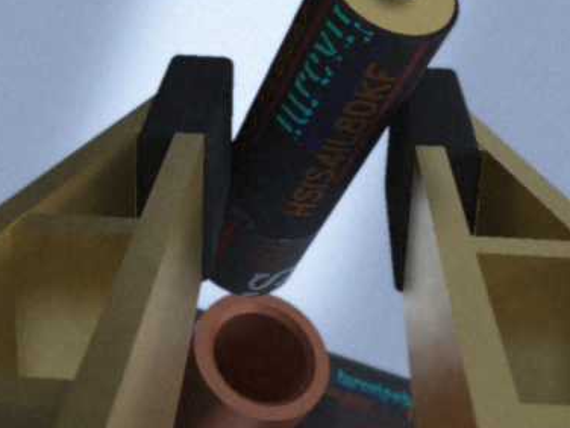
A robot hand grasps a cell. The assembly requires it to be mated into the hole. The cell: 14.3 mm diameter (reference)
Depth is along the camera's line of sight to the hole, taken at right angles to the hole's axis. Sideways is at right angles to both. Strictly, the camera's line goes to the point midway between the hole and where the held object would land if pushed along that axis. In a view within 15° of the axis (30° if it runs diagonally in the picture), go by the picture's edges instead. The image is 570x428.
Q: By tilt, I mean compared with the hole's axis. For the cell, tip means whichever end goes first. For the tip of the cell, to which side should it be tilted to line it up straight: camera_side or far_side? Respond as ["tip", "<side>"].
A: ["tip", "camera_side"]
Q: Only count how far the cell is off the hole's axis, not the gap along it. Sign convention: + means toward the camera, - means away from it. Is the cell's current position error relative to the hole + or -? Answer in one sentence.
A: The error is +.
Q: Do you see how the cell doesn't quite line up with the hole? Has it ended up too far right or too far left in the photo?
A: It's ended up too far left.
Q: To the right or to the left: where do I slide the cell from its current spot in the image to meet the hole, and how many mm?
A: To the right, 10.6 mm
